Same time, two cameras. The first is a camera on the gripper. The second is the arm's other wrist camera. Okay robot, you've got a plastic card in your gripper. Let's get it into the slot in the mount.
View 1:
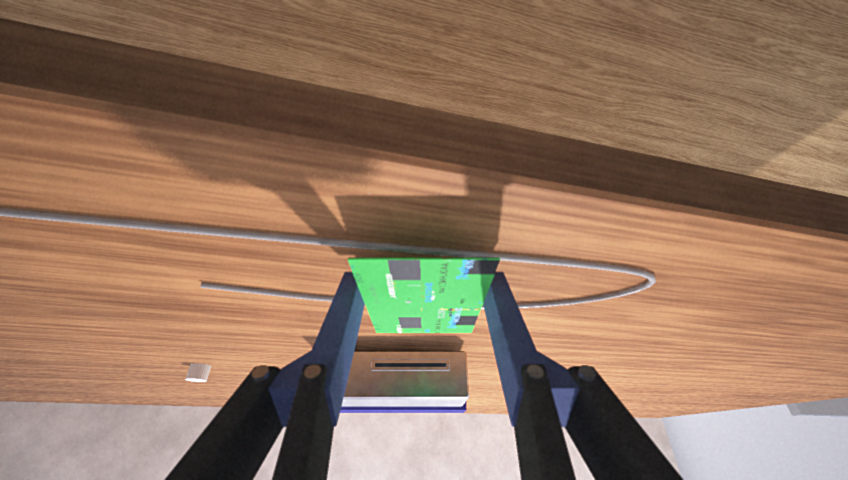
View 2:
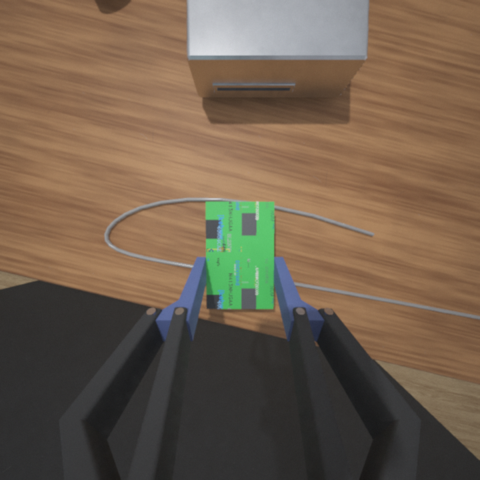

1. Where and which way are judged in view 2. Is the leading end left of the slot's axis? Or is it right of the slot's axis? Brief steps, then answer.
Leading end at (239, 201), slot at (253, 89)
Gap along the axis ≈ 85.6 mm
Pushed straight in, it lands at (239, 88)
Its miss has a component of 13.7 px left
Scale that way ≈ 1.31 px/mm
Offset = 13.7 / 1.31 = 10.5 mm
So: left
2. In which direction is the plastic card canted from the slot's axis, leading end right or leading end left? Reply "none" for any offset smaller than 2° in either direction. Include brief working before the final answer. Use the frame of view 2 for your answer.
Leading end at (239, 201)
50 mm back along its center line: (239, 264)
If it were straight, that would be at (239, 264)
The difference has a component of 0.0 px right
At about 1.25 px/mm, that's 0.0 / 1.25 = 0.0 mm
Its rear end leans asin(0.0 / 50) = 0° that way
So: none
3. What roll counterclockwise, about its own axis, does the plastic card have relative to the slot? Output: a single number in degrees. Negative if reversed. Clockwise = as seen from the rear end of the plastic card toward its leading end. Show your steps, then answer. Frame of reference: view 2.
Across its leading end, its midline runs from (207, 201) to (272, 201)
Matched to the slot, that would run from (207, 201) to (272, 201)
So it's rolled about 0°
So: 0
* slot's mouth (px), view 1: (410, 364)
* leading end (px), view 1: (423, 332)
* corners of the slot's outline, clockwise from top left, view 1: (375, 362), (446, 362), (446, 366), (374, 366)
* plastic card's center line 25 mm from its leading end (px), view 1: (423, 317)
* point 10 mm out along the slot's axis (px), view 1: (410, 361)
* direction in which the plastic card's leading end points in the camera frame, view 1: [0.00, 0.54, 0.84]
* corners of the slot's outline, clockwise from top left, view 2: (216, 87), (290, 87), (289, 90), (217, 90)
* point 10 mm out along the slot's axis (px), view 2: (253, 102)
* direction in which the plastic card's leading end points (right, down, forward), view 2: [0.00, -1.00, -0.05]
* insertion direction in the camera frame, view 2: [0.00, -1.00, -0.05]
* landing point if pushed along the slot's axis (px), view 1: (423, 365)
